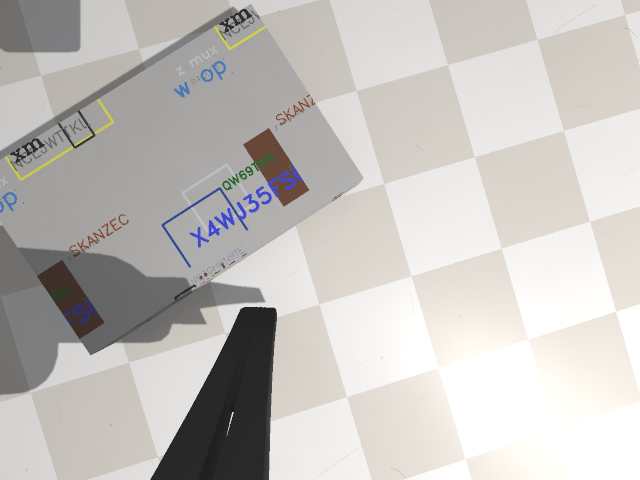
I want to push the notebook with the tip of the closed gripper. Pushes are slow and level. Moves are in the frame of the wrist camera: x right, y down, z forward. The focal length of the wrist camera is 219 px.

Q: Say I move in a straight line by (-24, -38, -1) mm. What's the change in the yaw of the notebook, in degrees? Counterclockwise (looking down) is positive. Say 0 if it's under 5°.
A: 0
